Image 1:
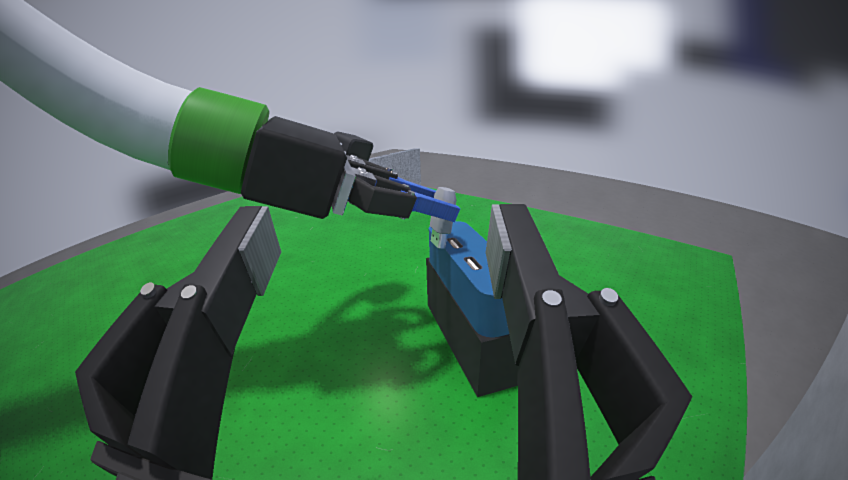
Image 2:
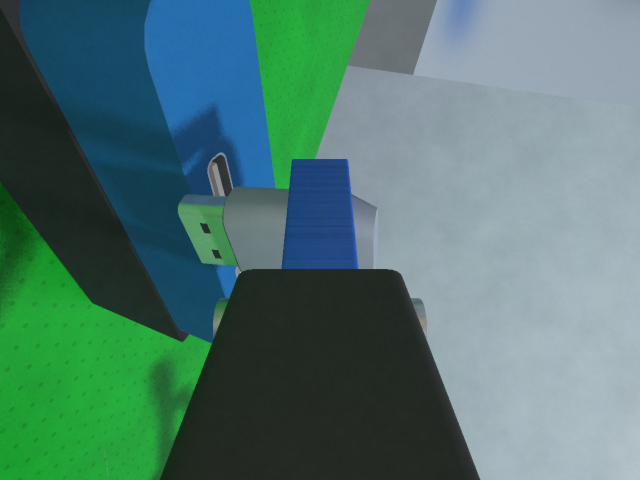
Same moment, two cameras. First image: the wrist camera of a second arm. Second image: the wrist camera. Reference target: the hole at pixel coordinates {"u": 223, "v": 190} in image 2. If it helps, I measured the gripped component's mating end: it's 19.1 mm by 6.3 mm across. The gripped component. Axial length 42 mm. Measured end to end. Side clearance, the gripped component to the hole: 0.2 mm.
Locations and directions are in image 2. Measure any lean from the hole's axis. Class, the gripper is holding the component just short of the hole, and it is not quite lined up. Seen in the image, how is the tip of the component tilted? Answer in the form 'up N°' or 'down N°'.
down 12°
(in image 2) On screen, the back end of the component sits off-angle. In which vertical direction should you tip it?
Down
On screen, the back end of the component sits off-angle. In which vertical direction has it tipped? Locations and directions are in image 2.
Up
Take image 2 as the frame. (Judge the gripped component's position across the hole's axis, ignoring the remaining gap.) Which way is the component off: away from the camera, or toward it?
toward
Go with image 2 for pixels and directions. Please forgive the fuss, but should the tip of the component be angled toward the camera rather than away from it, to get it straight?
No
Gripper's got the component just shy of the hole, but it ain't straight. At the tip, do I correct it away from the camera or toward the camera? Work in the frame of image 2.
Away
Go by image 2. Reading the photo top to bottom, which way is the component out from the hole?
Toward the bottom
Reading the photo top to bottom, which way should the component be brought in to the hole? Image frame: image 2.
Toward the top
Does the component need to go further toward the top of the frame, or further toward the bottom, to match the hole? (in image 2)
Further toward the top
